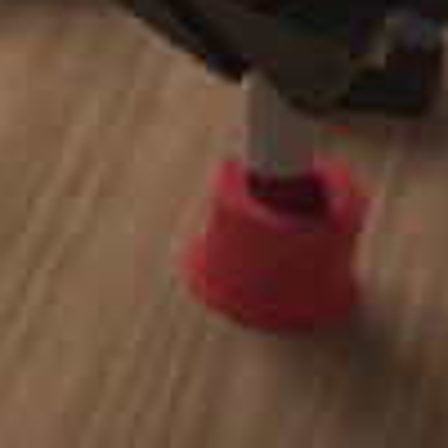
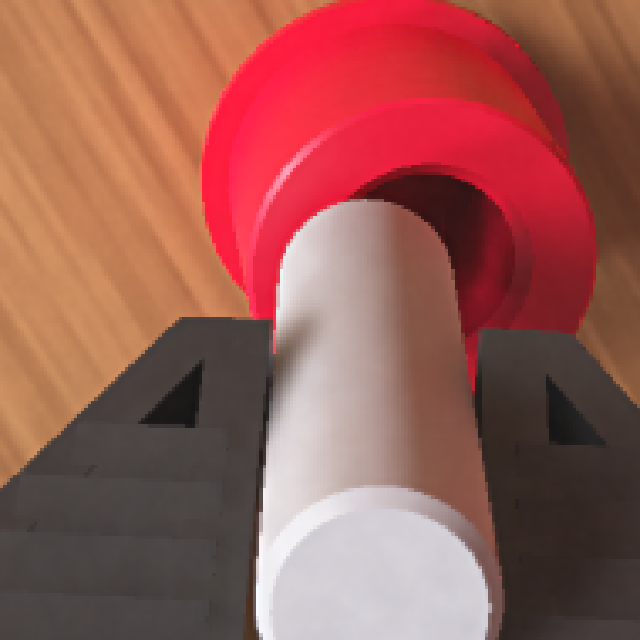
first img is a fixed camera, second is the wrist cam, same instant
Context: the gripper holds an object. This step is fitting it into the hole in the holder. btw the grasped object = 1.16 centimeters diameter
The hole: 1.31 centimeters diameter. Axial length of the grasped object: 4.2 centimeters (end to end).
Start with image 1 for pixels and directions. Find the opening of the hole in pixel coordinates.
(292, 190)
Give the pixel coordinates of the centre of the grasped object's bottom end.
(276, 165)
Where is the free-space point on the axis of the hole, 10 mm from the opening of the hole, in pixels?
(303, 139)
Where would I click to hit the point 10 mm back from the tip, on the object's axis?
(283, 110)
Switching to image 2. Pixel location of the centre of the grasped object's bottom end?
(366, 279)
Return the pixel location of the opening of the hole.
(424, 268)
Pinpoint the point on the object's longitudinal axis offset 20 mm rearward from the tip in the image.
(371, 406)
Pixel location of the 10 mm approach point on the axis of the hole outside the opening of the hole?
(450, 333)
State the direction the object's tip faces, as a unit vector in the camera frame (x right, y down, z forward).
[0.00, -0.15, 0.99]
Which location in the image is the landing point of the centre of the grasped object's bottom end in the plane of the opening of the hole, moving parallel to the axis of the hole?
(361, 265)
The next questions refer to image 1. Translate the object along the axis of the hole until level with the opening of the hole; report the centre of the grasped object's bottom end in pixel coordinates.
(273, 176)
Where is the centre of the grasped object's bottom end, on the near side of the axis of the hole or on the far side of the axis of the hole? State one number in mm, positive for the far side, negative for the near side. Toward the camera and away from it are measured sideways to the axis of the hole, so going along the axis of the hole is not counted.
2.8
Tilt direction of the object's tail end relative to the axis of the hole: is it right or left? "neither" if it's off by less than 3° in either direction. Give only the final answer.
left
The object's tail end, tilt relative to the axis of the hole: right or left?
left
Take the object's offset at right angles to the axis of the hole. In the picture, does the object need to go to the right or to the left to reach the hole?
It needs to go to the right.
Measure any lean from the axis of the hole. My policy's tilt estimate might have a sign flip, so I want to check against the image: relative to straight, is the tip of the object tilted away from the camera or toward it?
The tip is tilted toward the camera.
